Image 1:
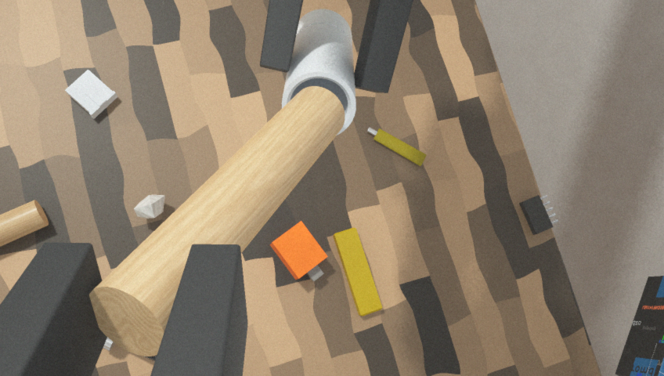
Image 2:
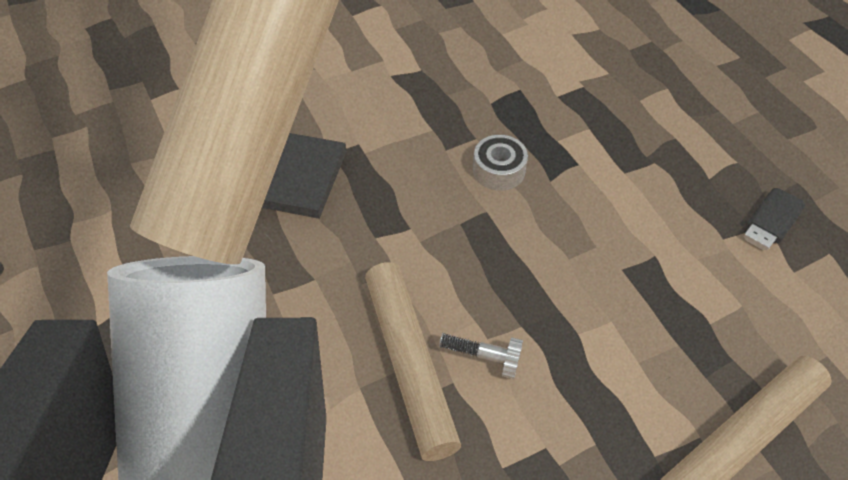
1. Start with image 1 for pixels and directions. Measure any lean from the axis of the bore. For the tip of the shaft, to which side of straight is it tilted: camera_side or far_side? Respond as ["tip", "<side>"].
["tip", "camera_side"]
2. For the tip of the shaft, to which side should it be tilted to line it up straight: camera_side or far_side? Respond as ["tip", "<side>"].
["tip", "far_side"]
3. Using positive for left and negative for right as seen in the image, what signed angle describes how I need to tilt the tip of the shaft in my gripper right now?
21°
